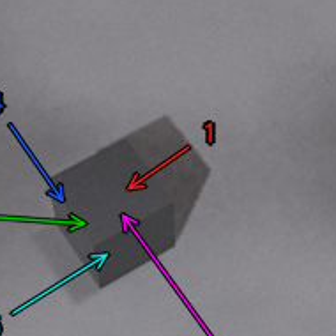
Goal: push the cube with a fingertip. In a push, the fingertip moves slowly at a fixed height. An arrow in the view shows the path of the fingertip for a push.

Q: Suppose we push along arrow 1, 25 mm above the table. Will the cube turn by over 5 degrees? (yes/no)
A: no
